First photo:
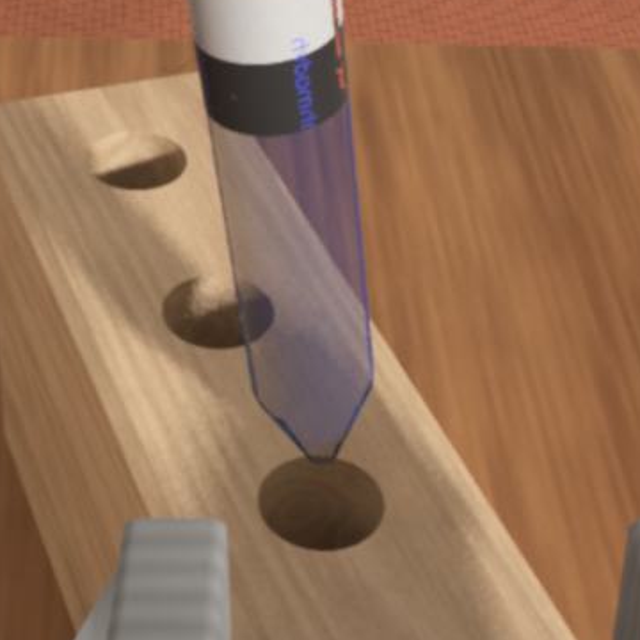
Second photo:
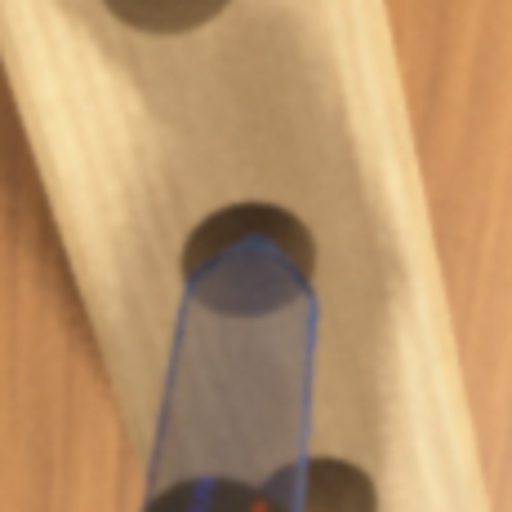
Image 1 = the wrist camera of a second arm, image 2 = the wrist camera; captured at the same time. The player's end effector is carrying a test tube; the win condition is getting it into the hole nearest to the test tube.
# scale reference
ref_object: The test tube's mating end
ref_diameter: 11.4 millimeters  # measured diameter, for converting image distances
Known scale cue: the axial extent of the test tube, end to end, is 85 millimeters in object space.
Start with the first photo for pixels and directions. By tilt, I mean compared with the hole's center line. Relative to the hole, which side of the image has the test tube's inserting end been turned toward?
Right
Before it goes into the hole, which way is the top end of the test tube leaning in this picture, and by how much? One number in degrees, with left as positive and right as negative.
9°
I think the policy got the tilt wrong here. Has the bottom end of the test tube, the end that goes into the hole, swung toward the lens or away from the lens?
away
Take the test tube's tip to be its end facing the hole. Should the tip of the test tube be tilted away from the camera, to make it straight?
No
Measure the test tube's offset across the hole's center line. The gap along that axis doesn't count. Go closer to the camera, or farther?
Closer.
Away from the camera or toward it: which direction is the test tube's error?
Away from the camera.
